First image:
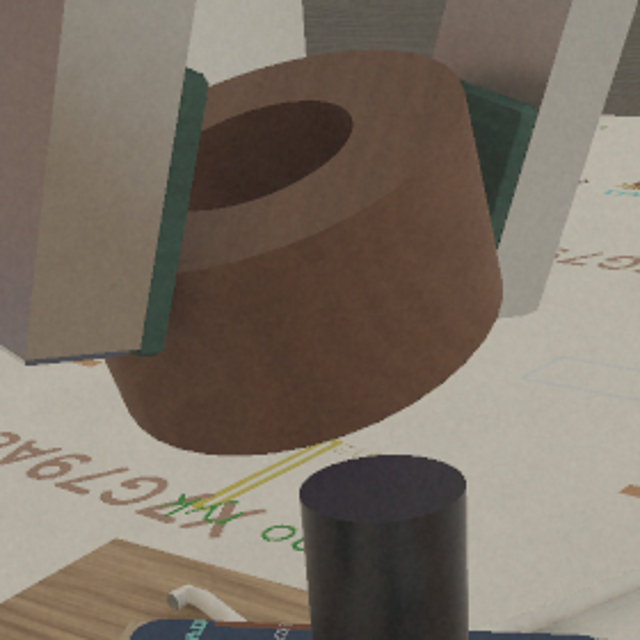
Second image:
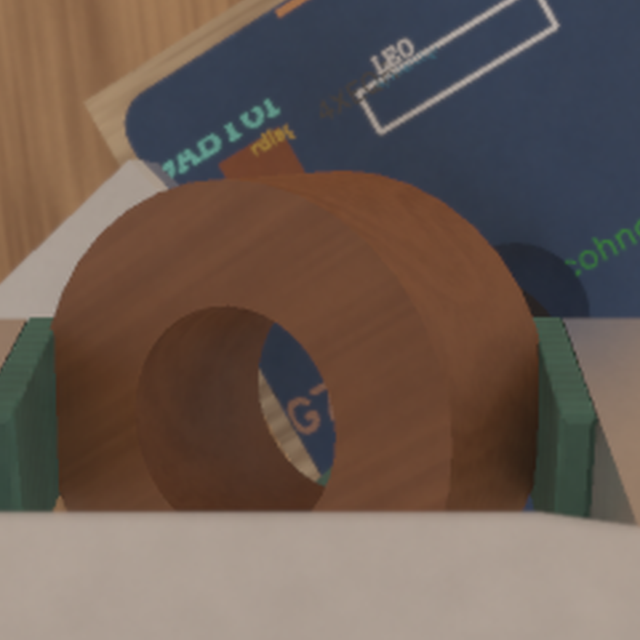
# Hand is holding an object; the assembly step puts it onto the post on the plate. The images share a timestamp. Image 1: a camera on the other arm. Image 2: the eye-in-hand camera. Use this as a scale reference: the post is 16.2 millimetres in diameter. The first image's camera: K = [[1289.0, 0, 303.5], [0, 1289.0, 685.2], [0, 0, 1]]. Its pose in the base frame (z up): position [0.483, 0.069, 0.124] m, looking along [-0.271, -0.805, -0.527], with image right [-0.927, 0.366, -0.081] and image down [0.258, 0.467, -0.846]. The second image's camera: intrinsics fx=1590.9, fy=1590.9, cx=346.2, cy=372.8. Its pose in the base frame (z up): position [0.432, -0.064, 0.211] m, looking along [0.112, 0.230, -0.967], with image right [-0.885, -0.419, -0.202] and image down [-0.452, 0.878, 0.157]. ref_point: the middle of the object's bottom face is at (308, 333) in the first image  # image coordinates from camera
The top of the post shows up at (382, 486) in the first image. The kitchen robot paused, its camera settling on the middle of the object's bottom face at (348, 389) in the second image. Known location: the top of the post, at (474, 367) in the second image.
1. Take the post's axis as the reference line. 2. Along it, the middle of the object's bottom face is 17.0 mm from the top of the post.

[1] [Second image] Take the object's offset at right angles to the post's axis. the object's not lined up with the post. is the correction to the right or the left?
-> to the right
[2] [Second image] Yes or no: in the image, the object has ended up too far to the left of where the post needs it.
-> Yes
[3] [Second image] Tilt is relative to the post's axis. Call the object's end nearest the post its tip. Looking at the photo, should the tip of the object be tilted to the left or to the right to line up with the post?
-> To the left.
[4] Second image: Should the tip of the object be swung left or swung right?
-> It should be swung left.
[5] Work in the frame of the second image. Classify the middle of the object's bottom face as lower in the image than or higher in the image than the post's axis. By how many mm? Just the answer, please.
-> 1 mm higher
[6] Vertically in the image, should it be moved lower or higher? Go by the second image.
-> Lower
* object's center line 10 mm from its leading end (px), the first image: (273, 227)
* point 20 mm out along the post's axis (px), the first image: (371, 276)
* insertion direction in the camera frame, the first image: [0.08, 0.85, 0.53]
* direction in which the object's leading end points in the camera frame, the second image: [0.50, -0.15, 0.86]
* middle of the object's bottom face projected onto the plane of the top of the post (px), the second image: (386, 357)
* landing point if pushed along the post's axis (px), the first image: (323, 513)
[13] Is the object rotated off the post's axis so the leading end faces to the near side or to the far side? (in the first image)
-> far side
